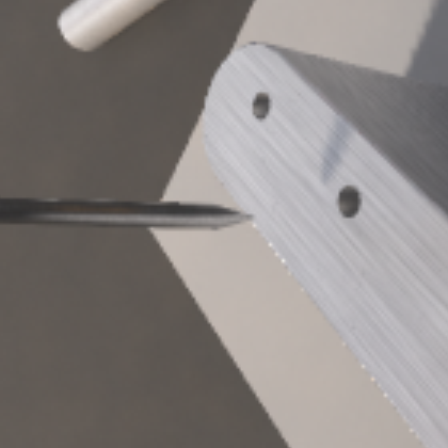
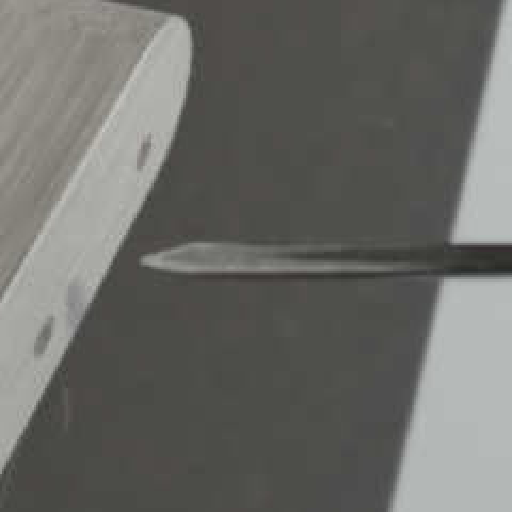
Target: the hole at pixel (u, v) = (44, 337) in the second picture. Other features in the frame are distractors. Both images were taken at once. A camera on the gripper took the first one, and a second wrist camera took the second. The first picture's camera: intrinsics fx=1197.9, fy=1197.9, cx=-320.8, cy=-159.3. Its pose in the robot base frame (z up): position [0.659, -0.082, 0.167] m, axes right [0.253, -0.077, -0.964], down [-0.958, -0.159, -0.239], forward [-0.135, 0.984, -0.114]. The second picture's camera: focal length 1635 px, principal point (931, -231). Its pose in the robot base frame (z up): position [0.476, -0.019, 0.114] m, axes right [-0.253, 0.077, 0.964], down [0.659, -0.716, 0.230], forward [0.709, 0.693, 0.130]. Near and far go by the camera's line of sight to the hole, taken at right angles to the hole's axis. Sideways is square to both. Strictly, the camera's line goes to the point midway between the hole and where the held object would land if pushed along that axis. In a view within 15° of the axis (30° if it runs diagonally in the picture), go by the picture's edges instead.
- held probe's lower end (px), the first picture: (253, 217)
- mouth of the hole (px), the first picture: (349, 201)
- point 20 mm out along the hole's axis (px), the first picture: (182, 163)
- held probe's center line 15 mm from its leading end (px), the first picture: (121, 213)
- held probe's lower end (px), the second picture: (142, 260)
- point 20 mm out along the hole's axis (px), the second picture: (288, 381)
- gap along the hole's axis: 6.3 mm
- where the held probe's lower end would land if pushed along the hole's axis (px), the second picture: (63, 246)
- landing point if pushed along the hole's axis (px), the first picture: (302, 228)
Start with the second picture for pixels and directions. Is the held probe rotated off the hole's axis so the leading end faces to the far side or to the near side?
far side
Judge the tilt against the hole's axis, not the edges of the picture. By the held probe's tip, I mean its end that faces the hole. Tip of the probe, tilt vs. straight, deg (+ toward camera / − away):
-11°
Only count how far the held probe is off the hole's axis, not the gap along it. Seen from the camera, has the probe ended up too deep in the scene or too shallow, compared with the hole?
Too shallow
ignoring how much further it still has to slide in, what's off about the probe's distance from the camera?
it's too close
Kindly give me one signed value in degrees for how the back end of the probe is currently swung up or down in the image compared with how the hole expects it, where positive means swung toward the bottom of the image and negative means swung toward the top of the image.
-10°
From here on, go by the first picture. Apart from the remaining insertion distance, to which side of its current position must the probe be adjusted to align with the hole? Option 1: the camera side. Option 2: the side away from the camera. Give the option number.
1
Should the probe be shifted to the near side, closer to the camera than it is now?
Yes
